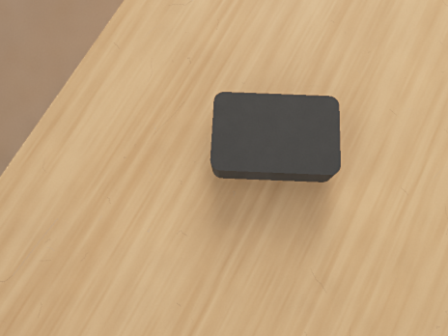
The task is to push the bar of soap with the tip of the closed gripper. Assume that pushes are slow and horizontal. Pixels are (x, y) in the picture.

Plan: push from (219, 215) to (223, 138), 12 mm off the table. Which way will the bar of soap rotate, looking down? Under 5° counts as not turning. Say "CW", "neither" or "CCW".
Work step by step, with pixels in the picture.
In the picture, it goes mostly up.
The center of mass is at (274, 137).
The push's line passes left of the center of mass.
Pushing up, left of the center of mass, turns it clockwise.
Answer: CW
